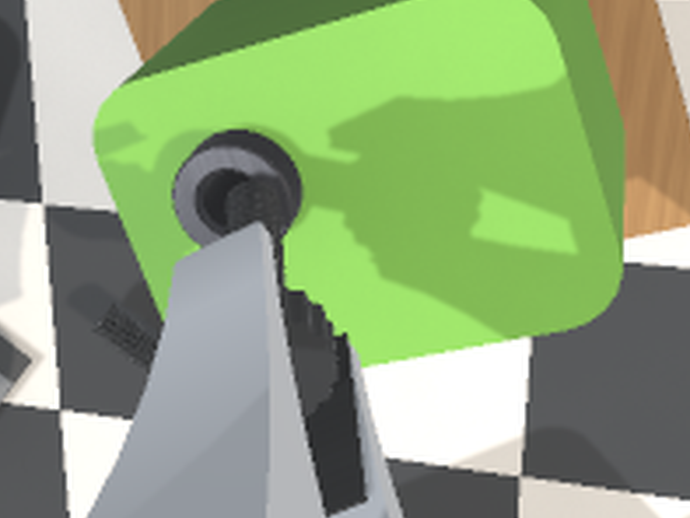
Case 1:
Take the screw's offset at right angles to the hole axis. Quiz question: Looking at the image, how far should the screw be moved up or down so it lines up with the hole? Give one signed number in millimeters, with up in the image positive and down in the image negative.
-1 mm

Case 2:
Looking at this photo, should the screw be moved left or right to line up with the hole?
It should be moved left.

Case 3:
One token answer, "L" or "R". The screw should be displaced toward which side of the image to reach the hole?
L

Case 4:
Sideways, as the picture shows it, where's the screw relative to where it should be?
Too far right
